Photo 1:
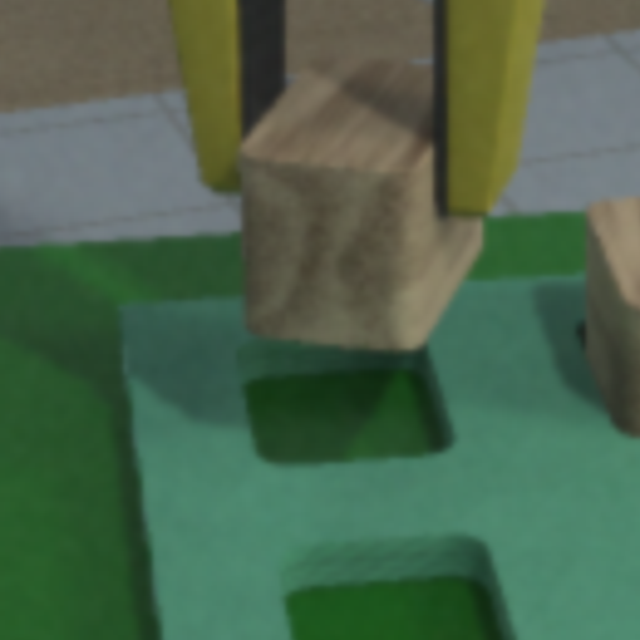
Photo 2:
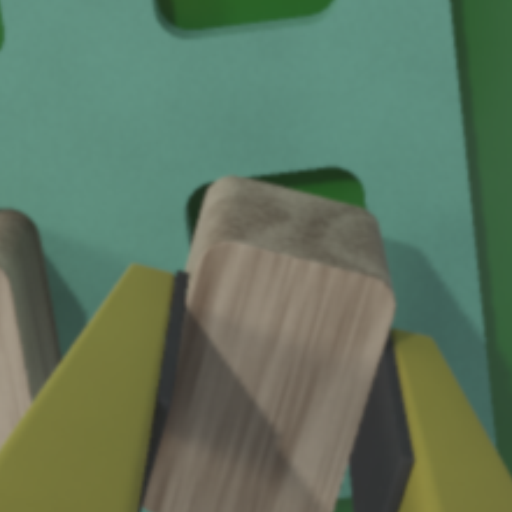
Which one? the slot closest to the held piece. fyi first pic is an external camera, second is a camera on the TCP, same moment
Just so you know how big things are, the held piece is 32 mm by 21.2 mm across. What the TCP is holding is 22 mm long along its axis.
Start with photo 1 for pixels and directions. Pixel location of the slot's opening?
[343, 395]

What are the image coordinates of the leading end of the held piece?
[365, 287]

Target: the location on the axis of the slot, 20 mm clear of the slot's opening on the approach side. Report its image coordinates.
[340, 242]

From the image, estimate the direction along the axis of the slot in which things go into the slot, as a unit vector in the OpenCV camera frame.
[-0.01, 0.93, 0.37]

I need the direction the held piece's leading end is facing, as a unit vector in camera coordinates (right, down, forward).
[-0.01, 0.93, 0.37]

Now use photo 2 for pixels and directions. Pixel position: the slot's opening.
[287, 298]

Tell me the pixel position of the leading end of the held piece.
[264, 315]

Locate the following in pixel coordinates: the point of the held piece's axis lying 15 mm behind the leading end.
[264, 369]

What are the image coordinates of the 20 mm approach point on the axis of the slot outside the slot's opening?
[289, 363]

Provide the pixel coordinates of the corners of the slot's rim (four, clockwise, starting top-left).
[179, 185], [361, 162], [391, 406], [216, 428]

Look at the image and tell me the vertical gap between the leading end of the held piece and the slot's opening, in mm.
16.4

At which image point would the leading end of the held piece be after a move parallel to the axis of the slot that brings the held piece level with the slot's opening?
[265, 264]

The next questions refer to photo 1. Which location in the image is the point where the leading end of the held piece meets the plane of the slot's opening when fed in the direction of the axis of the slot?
[367, 412]

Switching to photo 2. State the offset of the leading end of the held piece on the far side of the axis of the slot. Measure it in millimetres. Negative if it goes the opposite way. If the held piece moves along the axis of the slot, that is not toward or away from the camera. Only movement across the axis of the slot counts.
-4.7

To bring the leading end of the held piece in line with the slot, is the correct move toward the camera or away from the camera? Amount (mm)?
4.7 mm away

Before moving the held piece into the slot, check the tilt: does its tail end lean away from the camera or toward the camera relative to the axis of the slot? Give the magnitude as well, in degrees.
0 degrees

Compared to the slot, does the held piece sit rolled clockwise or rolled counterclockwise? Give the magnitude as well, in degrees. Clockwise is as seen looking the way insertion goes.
23 degrees clockwise

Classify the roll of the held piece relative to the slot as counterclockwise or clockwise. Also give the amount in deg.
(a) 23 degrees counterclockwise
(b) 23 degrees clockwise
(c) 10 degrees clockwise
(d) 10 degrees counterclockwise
b

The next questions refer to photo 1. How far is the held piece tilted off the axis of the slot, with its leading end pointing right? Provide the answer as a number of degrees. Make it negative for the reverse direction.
0

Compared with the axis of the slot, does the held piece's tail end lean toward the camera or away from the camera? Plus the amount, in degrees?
0 degrees
